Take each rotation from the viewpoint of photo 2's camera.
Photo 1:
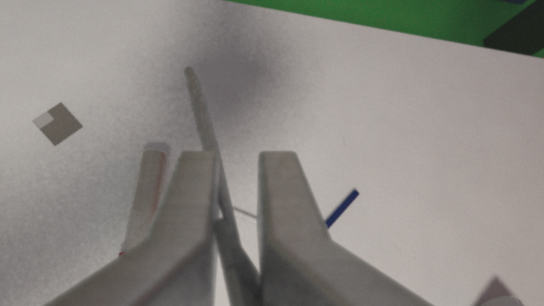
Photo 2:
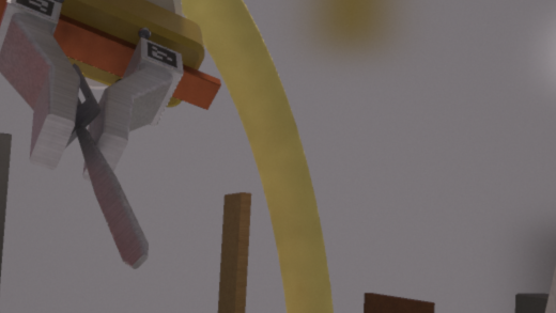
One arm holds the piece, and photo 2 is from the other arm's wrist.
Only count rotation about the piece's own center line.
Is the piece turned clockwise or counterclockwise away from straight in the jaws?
clockwise
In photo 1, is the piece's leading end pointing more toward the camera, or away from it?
away
